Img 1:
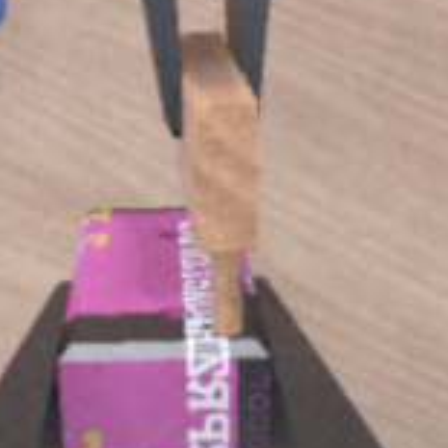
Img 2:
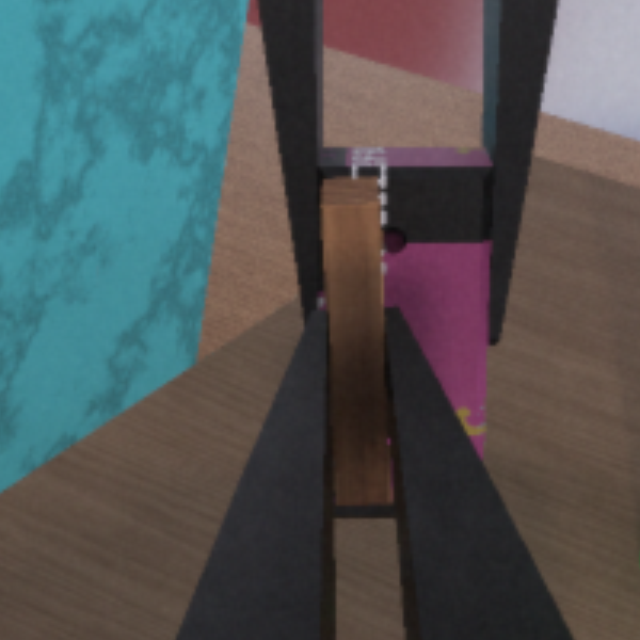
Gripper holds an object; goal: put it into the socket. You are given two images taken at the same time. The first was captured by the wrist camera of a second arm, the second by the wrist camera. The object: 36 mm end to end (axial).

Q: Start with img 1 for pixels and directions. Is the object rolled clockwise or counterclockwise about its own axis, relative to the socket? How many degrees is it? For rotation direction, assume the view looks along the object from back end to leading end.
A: Counterclockwise, 2 deg
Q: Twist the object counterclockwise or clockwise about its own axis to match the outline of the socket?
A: Clockwise
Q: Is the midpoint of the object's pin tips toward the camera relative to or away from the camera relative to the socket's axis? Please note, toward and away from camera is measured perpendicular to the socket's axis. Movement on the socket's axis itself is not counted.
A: Toward
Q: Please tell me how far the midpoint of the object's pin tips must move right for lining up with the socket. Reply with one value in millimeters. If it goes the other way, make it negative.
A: -7
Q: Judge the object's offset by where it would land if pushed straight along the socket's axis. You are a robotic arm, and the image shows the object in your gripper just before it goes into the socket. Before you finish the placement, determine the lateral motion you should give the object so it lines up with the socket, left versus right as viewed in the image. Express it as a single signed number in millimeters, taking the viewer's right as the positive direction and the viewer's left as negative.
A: -7 mm
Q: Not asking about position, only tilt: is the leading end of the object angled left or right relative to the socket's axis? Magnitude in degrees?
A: Right, 1 deg
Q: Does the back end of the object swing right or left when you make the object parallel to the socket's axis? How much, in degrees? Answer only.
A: Right, 1 deg
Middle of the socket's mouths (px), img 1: (173, 270)
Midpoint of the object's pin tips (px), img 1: (215, 283)
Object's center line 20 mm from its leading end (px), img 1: (211, 164)
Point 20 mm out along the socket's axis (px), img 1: (170, 154)
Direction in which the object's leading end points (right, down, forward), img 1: [0.05, 0.92, 0.39]
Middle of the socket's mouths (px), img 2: (392, 338)
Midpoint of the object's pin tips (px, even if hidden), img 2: (355, 293)
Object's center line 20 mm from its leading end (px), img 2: (356, 328)
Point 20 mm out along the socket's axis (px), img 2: (394, 381)
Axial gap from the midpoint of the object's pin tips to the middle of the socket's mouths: 1 mm
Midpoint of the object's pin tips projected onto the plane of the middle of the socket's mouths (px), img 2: (355, 292)
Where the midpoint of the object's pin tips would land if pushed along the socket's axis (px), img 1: (215, 288)
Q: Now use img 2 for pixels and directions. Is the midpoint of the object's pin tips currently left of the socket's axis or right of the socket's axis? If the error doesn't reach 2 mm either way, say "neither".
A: Left
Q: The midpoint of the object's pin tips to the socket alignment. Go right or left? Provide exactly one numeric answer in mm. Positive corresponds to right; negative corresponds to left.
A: +6
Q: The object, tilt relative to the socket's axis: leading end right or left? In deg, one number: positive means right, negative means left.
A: -1
